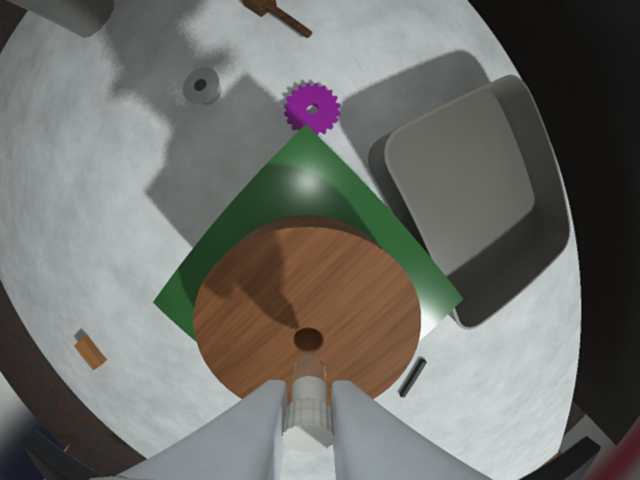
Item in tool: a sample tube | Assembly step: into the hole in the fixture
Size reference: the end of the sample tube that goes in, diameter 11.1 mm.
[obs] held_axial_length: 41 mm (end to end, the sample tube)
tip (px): [310, 353]
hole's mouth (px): [307, 340]
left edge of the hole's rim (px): [293, 340]
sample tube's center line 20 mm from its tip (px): [309, 388]
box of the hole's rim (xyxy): [293, 328, 322, 351]
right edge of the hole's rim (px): [322, 340]
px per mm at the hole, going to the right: 2.4
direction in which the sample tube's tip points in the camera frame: [0.00, -0.17, 0.99]
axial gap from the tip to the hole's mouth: 9.2 mm
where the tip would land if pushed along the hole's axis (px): [310, 340]
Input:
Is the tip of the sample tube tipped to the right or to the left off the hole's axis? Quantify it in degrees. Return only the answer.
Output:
1 deg right
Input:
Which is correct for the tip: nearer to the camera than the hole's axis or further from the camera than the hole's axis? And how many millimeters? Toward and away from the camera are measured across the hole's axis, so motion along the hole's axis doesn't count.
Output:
0.1 mm nearer
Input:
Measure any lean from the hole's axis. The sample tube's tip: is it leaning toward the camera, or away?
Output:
away
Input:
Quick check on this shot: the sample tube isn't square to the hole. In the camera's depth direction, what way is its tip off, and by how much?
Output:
Away from the camera, 2°
